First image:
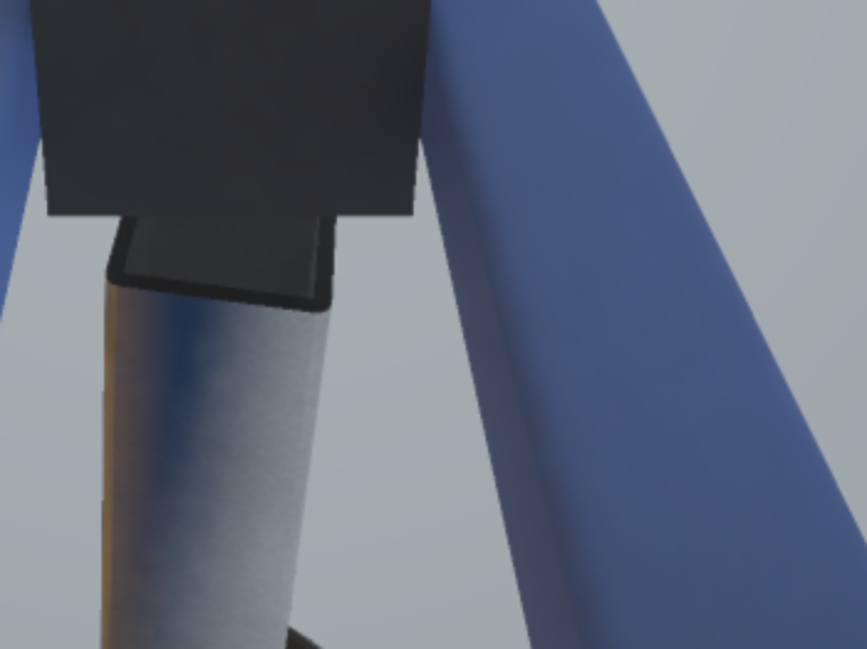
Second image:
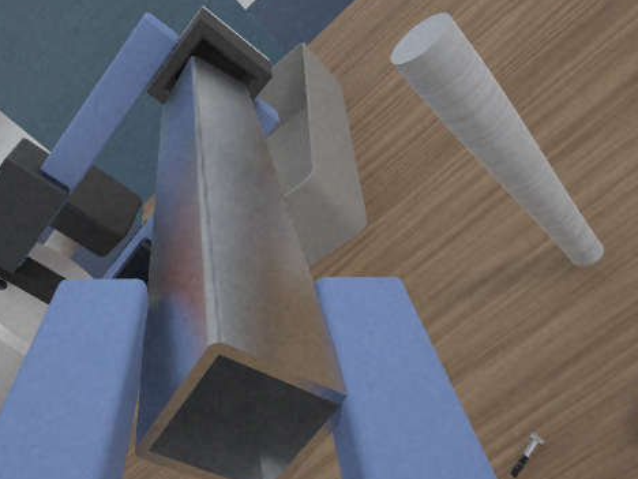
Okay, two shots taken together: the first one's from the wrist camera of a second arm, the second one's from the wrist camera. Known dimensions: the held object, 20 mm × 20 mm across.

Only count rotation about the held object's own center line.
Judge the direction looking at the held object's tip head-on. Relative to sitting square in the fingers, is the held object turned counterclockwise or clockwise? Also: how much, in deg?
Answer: Counterclockwise, 31 deg
